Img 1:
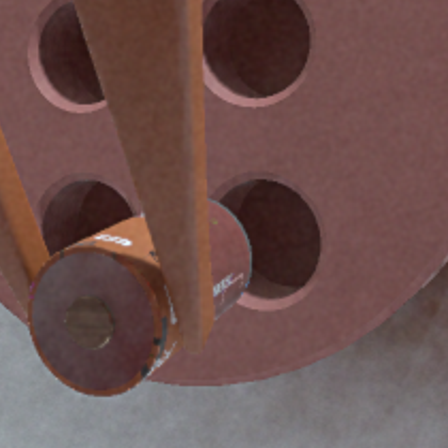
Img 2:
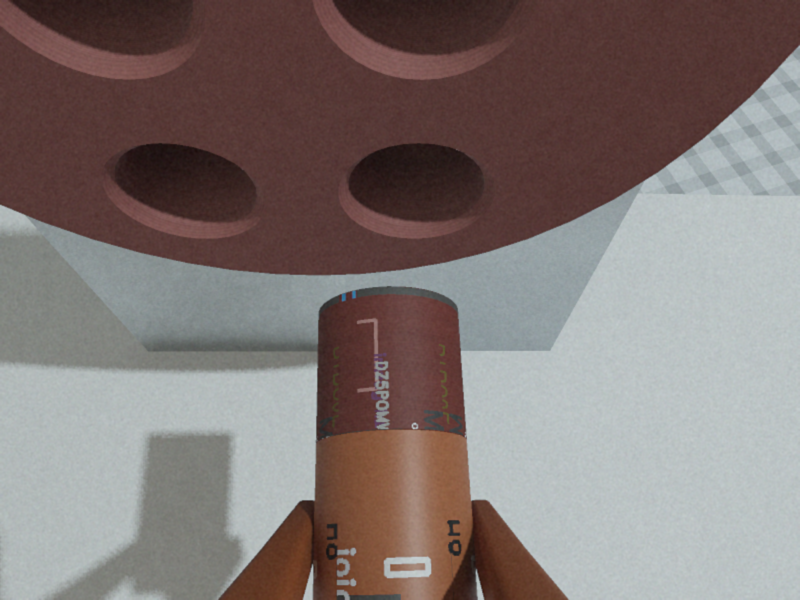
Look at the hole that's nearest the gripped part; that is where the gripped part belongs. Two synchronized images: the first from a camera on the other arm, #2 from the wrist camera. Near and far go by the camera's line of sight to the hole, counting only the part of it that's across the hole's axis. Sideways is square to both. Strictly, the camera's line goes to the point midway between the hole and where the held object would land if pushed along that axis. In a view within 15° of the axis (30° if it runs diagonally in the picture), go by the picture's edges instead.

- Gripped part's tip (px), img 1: (195, 255)
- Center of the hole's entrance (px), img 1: (260, 240)
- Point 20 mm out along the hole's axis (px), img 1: (230, 251)
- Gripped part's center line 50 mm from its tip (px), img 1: (91, 321)
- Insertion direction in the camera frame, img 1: [0.42, 0.11, 0.90]
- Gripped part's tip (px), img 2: (388, 312)
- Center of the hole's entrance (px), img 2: (416, 196)
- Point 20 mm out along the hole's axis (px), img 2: (418, 280)
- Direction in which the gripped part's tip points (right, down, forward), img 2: [-0.03, -0.93, 0.38]
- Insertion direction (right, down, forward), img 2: [0.00, -0.89, 0.46]
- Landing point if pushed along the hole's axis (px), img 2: (389, 196)
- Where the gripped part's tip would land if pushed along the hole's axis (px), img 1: (238, 239)

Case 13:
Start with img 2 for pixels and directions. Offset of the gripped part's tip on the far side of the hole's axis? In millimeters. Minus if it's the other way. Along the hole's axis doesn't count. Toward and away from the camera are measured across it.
-0.1

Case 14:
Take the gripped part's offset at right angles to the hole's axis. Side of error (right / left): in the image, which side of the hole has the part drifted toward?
Left

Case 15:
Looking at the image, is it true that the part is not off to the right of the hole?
Yes

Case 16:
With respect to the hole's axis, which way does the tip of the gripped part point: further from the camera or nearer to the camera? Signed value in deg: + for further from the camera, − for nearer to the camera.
-5

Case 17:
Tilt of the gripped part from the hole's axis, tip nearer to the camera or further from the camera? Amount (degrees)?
Nearer, 5 degrees

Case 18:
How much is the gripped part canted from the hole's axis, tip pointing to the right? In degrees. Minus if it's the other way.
-1

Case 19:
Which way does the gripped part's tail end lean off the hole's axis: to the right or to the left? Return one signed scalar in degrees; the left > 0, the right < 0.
-1
